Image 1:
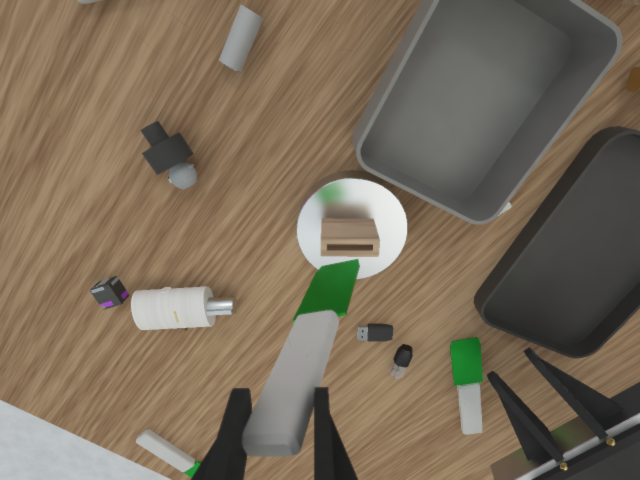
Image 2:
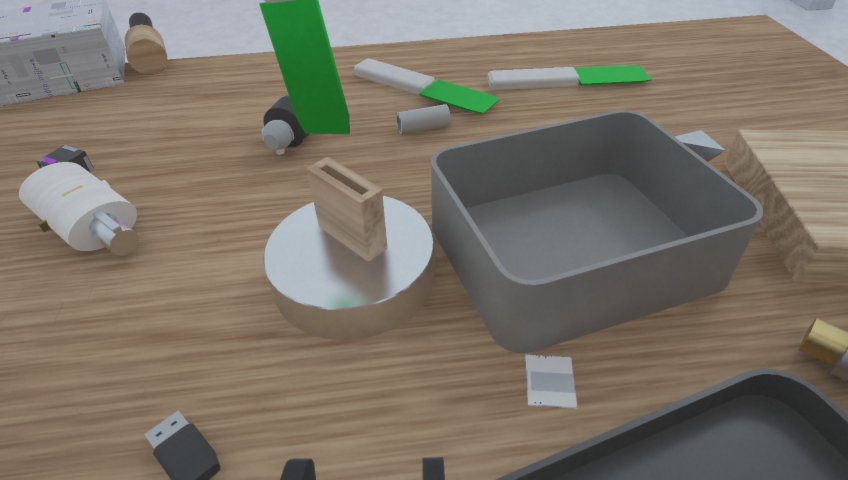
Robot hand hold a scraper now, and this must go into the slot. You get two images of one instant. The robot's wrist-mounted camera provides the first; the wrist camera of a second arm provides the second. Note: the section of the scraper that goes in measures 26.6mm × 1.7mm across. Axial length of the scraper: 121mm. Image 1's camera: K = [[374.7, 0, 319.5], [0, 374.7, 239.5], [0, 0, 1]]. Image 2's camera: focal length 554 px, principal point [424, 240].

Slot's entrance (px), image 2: [343, 178]
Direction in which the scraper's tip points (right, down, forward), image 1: [0.23, -0.42, 0.88]
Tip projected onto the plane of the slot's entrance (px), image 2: [333, 172]
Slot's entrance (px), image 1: [350, 247]
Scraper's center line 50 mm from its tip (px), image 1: [320, 313]
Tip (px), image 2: [327, 133]
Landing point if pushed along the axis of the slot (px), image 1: [339, 247]
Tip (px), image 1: [340, 262]
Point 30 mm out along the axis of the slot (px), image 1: [352, 271]
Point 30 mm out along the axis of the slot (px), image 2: [334, 118]

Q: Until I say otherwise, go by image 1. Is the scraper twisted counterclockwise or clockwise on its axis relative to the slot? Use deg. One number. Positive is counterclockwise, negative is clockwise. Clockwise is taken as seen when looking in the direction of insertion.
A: 19.4

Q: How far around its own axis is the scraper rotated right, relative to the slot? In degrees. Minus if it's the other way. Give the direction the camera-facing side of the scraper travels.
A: -19.4
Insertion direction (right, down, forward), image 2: [0.03, 0.74, 0.67]

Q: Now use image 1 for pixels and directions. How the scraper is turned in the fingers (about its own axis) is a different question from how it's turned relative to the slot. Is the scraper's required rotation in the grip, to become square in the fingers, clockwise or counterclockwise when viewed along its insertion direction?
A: Clockwise

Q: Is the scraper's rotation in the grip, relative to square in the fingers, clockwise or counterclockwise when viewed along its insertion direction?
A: Counterclockwise

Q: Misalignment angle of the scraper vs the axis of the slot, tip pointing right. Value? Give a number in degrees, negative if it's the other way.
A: 12.1
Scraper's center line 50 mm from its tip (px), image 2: [290, 10]
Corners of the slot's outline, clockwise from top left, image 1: [327, 244], [373, 245], [372, 251], [327, 250]
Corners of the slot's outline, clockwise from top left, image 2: [319, 167], [326, 163], [369, 189], [361, 194]

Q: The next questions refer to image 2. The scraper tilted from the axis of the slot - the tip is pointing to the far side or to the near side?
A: Near side
